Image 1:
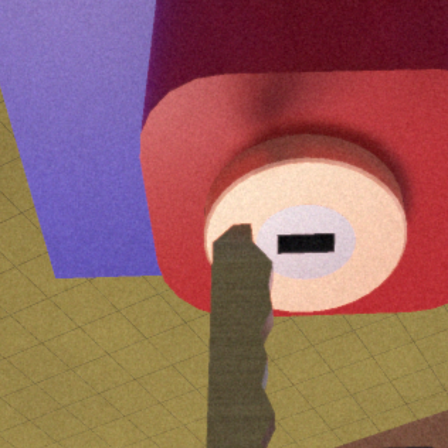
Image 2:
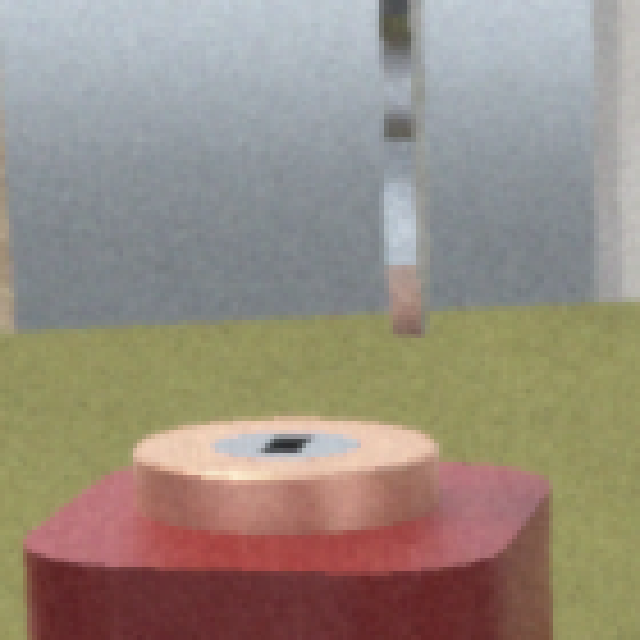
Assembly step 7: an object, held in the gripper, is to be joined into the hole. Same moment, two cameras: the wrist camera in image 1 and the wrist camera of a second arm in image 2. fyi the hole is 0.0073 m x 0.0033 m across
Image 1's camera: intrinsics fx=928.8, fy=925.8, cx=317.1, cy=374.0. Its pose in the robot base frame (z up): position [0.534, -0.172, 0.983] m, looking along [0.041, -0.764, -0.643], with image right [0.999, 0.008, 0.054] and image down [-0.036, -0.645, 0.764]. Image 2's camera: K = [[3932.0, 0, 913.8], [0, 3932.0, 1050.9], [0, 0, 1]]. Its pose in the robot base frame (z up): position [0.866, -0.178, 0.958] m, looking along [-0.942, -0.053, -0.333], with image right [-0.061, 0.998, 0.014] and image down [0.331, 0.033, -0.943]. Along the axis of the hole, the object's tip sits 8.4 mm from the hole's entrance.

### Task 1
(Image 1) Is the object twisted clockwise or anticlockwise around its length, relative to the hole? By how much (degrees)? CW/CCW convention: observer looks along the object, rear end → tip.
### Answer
0°

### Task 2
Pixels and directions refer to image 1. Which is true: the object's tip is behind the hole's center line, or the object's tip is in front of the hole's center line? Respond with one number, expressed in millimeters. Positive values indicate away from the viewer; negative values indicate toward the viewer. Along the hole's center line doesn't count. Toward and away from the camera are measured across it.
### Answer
-9.5

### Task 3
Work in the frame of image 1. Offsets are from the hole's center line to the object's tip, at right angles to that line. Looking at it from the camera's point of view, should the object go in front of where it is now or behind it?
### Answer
behind

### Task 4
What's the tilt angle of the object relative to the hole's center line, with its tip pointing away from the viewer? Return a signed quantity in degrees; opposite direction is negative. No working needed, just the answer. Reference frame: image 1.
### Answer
0
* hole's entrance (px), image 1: (306, 243)
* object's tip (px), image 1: (243, 232)
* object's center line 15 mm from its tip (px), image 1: (243, 329)
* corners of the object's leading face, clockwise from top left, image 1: (233, 223), (251, 223), (252, 240), (234, 241)
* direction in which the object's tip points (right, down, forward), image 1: [-0.05, -0.76, 0.64]
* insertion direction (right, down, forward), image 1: [-0.05, -0.76, 0.64]
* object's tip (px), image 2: (409, 335)
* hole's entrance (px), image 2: (286, 445)
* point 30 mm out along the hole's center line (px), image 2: (271, 83)
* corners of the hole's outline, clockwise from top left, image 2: (257, 453), (276, 437), (314, 438), (296, 454)
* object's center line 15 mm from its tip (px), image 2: (404, 157)
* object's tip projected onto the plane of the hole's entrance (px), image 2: (412, 432)
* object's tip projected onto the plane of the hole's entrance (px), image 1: (242, 185)
